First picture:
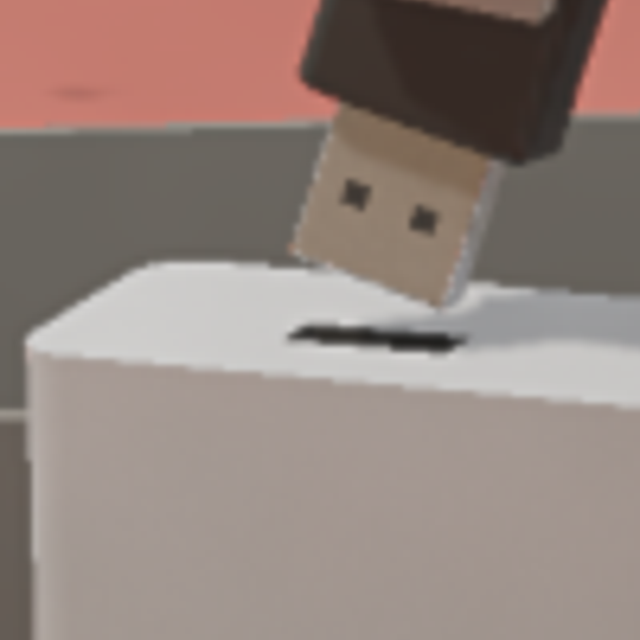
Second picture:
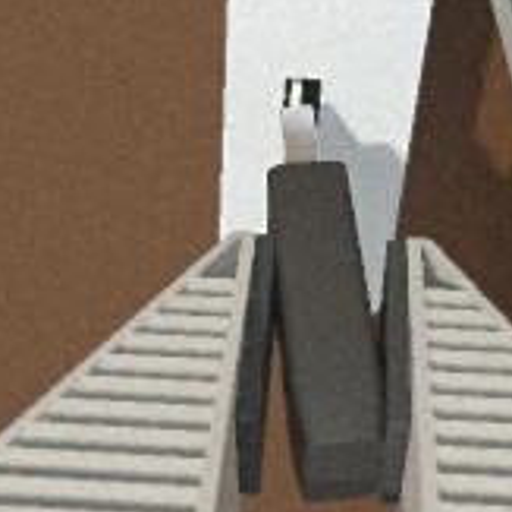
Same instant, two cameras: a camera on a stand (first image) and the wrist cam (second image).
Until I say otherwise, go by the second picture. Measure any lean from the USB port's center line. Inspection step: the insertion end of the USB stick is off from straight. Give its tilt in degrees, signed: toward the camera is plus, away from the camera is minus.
17°
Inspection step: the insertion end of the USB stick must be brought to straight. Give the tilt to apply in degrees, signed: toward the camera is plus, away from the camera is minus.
-17°
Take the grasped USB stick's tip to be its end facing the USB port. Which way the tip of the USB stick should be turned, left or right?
It should be turned to the right.
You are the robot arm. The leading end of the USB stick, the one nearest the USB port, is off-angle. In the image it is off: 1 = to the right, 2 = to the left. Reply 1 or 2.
2
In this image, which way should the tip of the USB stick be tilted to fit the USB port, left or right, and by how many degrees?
Right, 9 degrees
